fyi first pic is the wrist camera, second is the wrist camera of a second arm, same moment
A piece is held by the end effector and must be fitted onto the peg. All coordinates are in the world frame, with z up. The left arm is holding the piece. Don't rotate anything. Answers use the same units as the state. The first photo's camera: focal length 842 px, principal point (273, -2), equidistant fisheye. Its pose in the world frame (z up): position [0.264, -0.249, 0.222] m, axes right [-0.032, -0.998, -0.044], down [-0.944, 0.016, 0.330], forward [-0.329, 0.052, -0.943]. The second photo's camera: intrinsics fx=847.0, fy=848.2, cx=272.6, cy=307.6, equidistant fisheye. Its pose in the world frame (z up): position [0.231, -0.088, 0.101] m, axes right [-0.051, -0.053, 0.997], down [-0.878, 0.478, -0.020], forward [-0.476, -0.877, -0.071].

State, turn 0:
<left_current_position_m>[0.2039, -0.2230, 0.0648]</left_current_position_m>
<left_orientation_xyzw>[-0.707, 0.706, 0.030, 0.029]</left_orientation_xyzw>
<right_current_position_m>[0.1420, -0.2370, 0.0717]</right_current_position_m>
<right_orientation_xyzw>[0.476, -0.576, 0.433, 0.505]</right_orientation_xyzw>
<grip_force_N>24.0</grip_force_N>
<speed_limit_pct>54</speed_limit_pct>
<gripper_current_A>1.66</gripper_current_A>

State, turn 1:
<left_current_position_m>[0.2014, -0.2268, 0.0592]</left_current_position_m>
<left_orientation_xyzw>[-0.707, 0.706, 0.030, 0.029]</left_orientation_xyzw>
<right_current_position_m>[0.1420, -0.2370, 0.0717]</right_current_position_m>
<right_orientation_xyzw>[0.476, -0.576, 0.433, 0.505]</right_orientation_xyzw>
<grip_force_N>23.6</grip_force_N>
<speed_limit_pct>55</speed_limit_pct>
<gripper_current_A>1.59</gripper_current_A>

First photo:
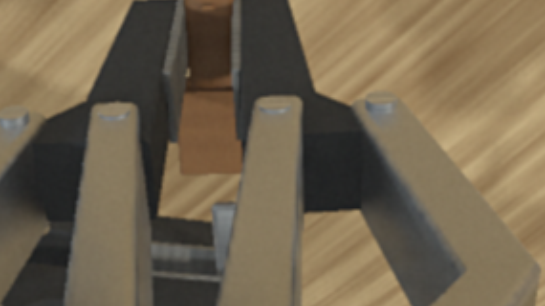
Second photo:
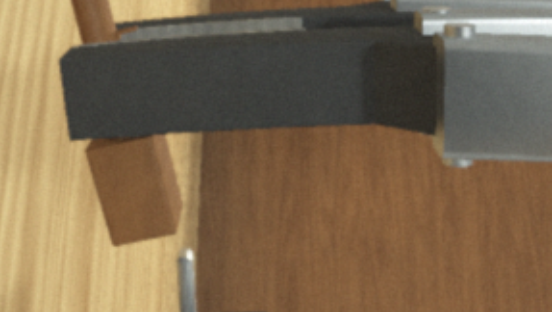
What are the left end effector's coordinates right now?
[0.2014, -0.2268, 0.0592]
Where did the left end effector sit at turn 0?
[0.2039, -0.2230, 0.0648]
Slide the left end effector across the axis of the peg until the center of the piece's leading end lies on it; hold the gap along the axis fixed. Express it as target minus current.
[-0.0002, -0.0019, 0.0057]
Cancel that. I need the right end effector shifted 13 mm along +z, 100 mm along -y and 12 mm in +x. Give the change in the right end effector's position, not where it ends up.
[0.0120, -0.1000, 0.0130]
